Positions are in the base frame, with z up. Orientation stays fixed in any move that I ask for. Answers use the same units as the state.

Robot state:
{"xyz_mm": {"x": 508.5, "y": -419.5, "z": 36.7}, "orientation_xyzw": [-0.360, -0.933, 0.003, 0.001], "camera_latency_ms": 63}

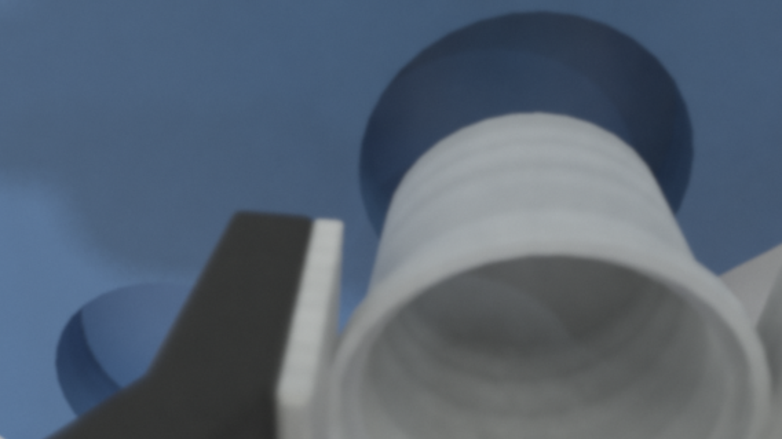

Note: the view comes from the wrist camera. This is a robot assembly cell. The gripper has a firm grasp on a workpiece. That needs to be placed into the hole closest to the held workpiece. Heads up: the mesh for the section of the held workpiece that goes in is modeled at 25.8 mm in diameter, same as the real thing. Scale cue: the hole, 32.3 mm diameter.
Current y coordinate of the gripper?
-419.5

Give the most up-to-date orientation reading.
[-0.360, -0.933, 0.003, 0.001]

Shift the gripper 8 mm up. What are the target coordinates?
{"x": 508.5, "y": -419.5, "z": 44.7}
